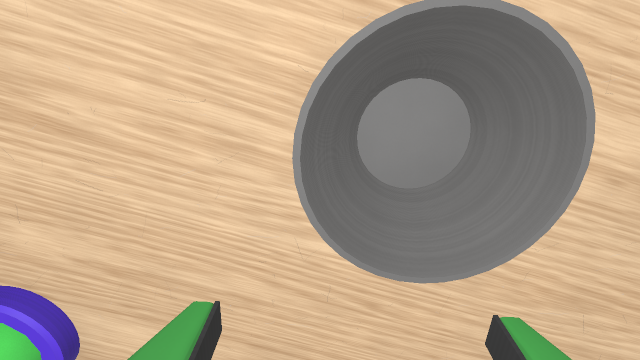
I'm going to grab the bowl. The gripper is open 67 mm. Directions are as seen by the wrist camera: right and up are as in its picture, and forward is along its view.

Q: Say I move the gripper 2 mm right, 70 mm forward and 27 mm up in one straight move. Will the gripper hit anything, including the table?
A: No

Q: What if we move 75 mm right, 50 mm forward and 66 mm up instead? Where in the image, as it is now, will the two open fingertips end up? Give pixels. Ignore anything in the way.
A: (446, 100) and (614, 108)

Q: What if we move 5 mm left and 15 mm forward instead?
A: (218, 294) and (444, 305)

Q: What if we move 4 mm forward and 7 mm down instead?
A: (225, 337) and (481, 350)

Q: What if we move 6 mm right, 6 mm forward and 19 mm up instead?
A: (250, 234) and (499, 246)
